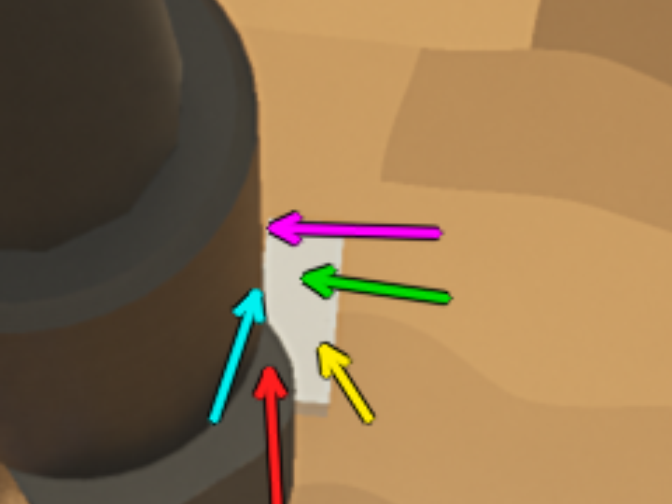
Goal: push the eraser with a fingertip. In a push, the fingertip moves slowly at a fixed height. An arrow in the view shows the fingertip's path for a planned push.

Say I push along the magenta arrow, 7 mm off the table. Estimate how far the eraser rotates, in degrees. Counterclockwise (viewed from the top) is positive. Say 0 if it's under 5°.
31
